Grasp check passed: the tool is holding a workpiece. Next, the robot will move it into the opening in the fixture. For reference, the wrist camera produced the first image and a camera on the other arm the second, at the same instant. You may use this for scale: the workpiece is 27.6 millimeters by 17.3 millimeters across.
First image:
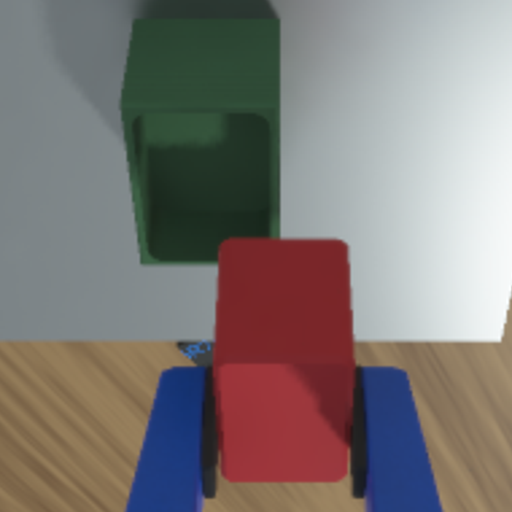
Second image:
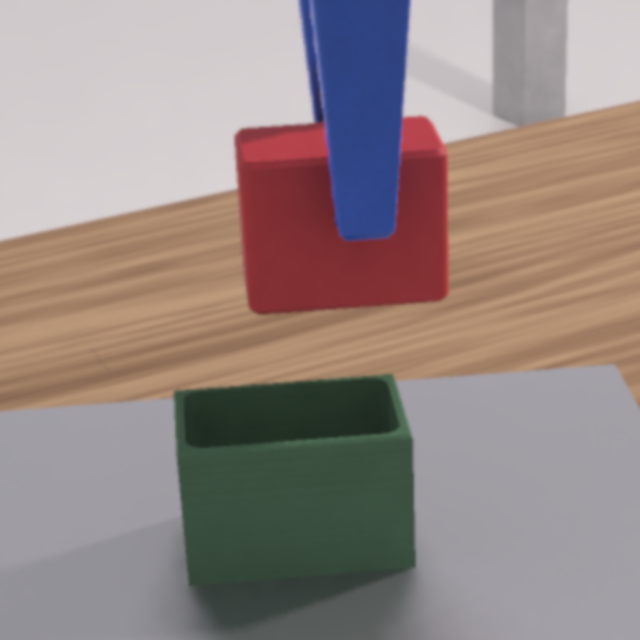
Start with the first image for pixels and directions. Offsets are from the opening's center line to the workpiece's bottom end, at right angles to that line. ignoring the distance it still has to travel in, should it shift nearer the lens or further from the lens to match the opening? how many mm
nearer the lens, 8.7 mm
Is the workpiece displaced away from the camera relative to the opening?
Yes
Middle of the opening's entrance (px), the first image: [205, 192]
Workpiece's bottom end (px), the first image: [284, 303]
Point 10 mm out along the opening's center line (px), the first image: [201, 241]
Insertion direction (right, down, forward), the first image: [0.00, -0.71, 0.70]
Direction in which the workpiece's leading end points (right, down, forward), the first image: [0.00, -0.71, 0.70]
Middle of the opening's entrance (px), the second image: [289, 411]
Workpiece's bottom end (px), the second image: [344, 287]
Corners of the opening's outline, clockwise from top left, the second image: [182, 392], [385, 376], [402, 432], [185, 449]
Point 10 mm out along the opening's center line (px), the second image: [285, 344]
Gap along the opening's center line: 13.1 mm
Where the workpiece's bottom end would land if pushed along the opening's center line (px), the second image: [347, 374]
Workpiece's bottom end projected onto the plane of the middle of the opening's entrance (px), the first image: [284, 237]
